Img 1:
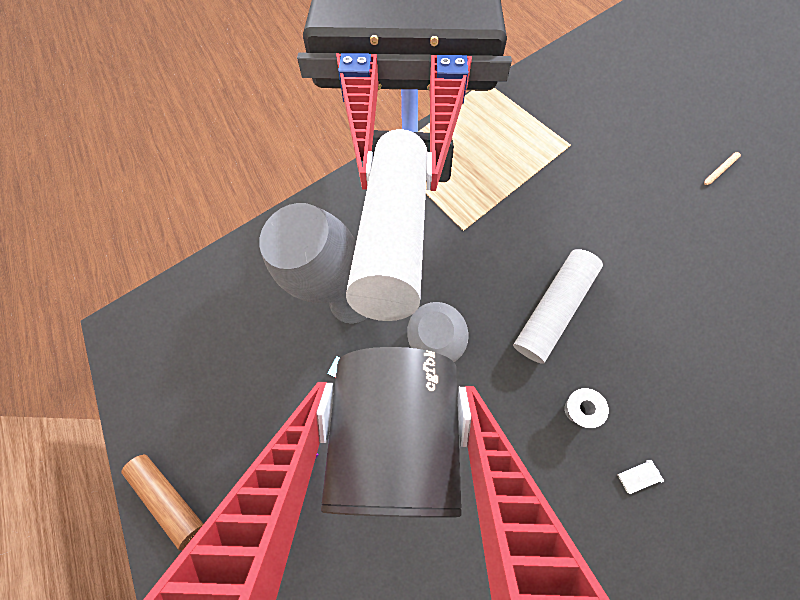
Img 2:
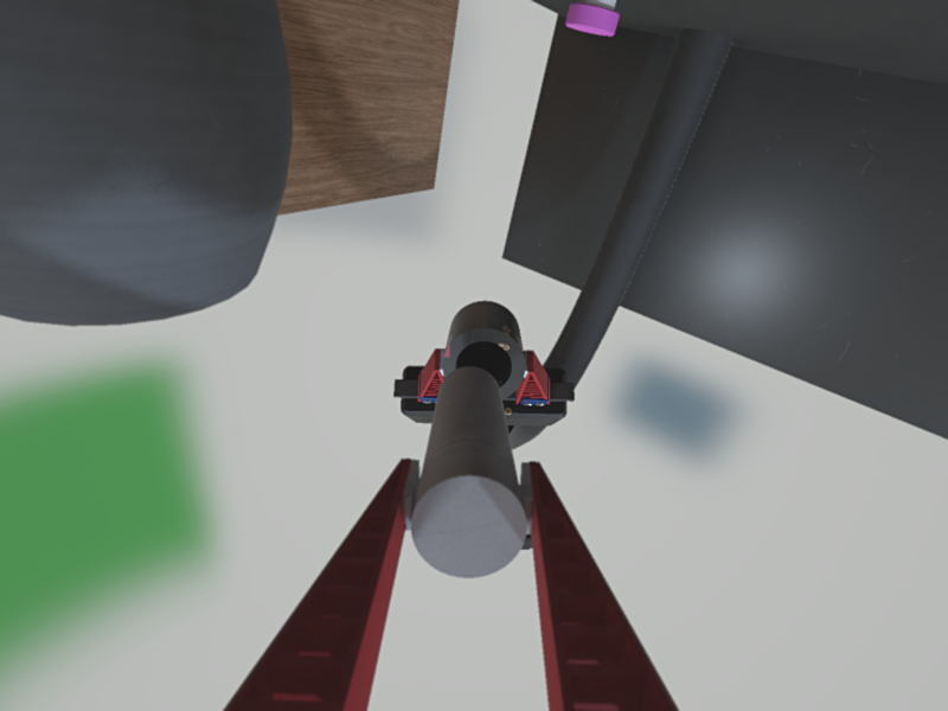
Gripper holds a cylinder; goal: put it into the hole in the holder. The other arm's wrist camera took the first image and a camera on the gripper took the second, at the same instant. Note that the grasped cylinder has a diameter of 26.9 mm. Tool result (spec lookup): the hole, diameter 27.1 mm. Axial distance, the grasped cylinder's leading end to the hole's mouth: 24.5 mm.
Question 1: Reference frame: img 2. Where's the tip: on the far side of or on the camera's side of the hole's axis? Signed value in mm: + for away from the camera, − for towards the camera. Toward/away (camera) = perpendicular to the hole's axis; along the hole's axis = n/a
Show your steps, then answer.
Img 2: tip at (469, 396), hole at (483, 367)
Img 1: tip at (382, 299), hole at (396, 367)
Let g be the gap along the axis, d the offset away from img 2's camera, and s the offset to the right in img 2
s ≈ -5.8 mm
In img 2 it looks 12.7 mm out along the axis: 0.43 g + 0.9 d + 0.03 s = 12.7
In img 1 it looks 24.0 mm out along the axis: 0.95 g + 0.3 d + 0.02 s = 24.0
Solving: g = 24.6 mm, d = 2.6 mm
So: 2.6

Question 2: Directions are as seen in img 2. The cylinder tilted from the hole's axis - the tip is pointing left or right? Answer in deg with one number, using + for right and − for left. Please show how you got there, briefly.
Tip at (469, 396)
50 mm back along its center line: (469, 446)
If it were straight, that would be at (463, 470)
The difference has a component of 4.7 px right
At about 3.04 px/mm, that's 4.7 / 3.04 = 1.5 mm
Its tail end leans asin(1.5 / 50) = 2° that way, so its tip points left
So: -2

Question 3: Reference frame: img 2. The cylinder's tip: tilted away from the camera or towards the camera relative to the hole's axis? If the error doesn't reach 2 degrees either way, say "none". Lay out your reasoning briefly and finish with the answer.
If it were straight, the cylinder would be seen about 29° from end-on
It's seen about 19° from end-on
Its tail end leans 29 - 19 = 10° towards the camera, so its tip points away from the camera
So: Away
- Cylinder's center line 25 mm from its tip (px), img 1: (389, 250)
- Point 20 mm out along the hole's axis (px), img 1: (398, 314)
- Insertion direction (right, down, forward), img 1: [-0.03, 0.89, -0.46]
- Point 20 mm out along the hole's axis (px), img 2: (483, 387)
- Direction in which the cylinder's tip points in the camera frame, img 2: [-0.02, -0.24, 0.97]
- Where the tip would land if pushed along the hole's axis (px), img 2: (471, 371)
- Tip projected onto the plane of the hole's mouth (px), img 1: (379, 365)

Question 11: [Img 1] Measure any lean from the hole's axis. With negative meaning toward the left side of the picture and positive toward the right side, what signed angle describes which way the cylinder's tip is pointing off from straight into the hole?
-3°

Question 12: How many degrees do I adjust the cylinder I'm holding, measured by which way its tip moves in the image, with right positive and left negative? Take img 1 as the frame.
3°
